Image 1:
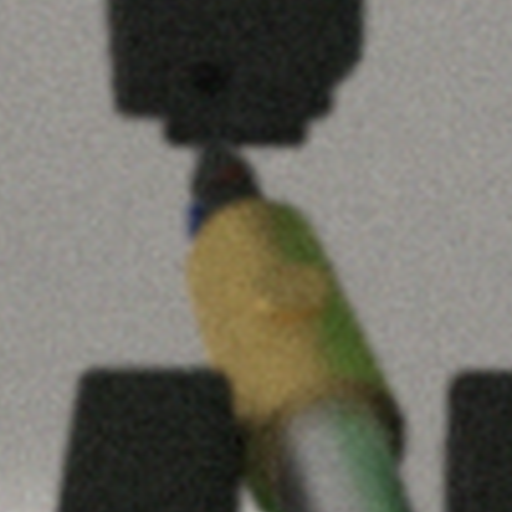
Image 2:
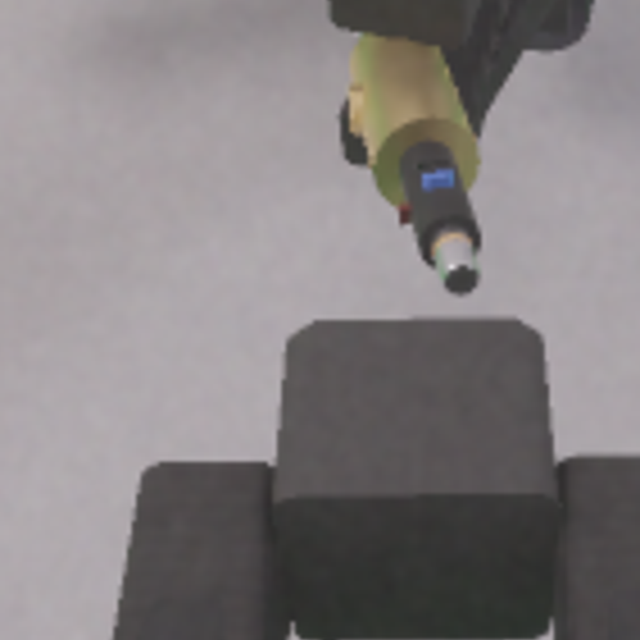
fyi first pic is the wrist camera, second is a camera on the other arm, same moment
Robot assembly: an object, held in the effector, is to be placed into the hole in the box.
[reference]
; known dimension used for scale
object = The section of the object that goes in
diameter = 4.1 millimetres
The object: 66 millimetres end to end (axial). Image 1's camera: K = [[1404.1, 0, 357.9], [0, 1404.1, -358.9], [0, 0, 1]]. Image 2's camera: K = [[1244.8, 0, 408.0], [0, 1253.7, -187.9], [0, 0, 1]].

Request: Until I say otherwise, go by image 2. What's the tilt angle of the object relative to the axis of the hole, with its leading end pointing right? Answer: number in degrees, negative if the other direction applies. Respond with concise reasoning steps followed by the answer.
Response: Leading end at (461, 280)
30 mm back along its center line: (413, 121)
If it were straight, that would be at (453, 55)
The difference has a component of 42.5 px left
At about 8.36 px/mm, that's 42.5 / 8.36 = 5.1 mm
Its tail end leans asin(5.1 / 30) = 10° that way, so its leading end points right
=> 10
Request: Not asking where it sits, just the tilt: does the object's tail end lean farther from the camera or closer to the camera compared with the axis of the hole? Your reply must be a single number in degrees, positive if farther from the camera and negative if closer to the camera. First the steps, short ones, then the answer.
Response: Leading end at (461, 280)
30 mm back along its center line: (413, 121)
If it were straight, that would be at (453, 55)
The difference has a component of 52.6 px farther from the camera
At about 5.82 px/mm, that's 52.6 / 5.82 = 9.0 mm
Its tail end leans asin(9.0 / 30) = 17° that way, so its leading end points closer to the camera
=> 17
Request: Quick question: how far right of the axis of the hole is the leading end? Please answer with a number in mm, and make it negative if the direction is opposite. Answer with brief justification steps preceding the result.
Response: Leading end at (461, 280), hole at (459, 377)
Gap along the axis ≈ 10.7 mm
Pushed straight in, it lands at (465, 384)
Its miss has a component of 6.4 px right
Scale that way ≈ 10.97 px/mm
Offset = 6.4 / 10.97 = 0.6 mm
=> 0.6
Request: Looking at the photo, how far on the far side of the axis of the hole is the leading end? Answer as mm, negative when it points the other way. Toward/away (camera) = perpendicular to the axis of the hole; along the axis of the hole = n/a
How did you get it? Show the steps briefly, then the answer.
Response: Image 2: leading end at (461, 280), hole at (459, 377)
Image 1: leading end at (210, 150), hole at (210, 80)
Let g be the gap along the axis, d the offset away from image 2's camera, and s the offset to the right in image 2
s ≈ 0.6 mm
In image 2 it looks 8.6 mm out along the axis: 0.86 g - 0.51 d = 8.6
In image 1 it looks 1.2 mm across the axis (right is positive): 0.98 d + 0.17 s = 1.2
Solving: g = 10.7 mm, d = 1.1 mm
=> 1.1
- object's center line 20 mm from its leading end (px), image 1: (253, 262)
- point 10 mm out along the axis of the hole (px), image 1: (199, 141)
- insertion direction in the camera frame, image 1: [0.01, -0.33, 0.94]
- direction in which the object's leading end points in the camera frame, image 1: [-0.29, -0.15, 0.94]
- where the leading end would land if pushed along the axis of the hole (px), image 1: (220, 85)
